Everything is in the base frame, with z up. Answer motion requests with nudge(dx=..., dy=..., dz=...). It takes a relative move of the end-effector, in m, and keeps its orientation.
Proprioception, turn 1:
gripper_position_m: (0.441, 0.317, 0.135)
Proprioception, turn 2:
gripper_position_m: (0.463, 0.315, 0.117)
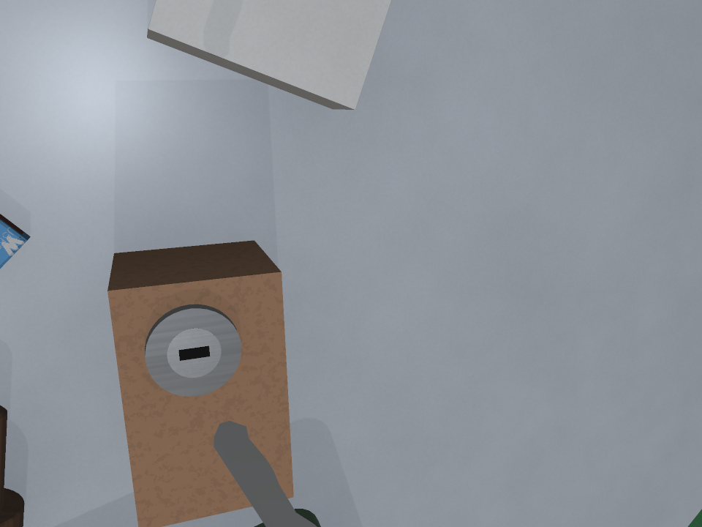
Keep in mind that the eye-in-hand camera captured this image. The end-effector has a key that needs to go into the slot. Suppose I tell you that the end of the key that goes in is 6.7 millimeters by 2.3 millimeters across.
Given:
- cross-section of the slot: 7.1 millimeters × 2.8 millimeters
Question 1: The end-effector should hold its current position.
nudge(dx=0.000, dy=0.000, dz=0.000)

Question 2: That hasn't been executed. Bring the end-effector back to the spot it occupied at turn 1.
nudge(dx=-0.022, dy=0.002, dz=0.018)
